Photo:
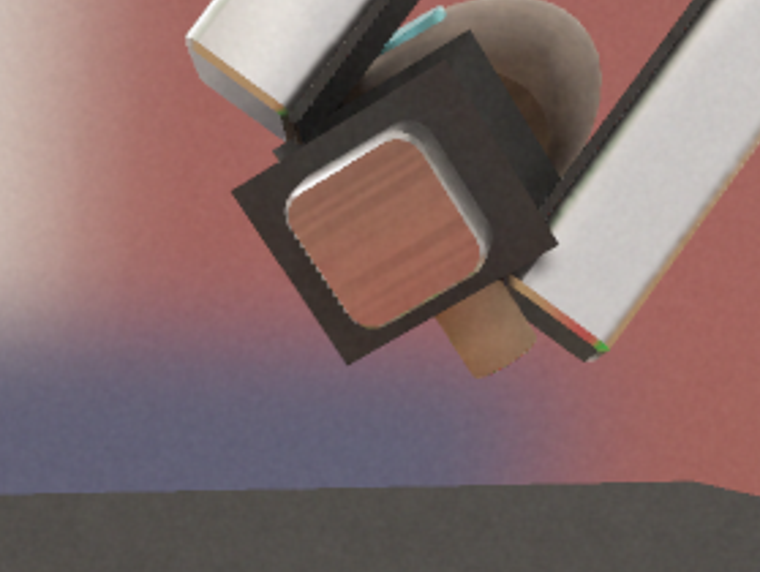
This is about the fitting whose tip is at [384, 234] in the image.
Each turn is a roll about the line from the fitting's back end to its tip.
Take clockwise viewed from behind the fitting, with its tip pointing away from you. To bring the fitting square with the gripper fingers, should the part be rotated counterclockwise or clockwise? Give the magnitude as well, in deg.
24° clockwise
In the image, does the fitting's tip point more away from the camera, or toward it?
Toward
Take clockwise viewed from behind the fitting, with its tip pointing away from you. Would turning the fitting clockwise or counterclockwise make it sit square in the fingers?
Clockwise
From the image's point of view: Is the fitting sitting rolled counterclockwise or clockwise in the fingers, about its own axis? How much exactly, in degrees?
24° clockwise
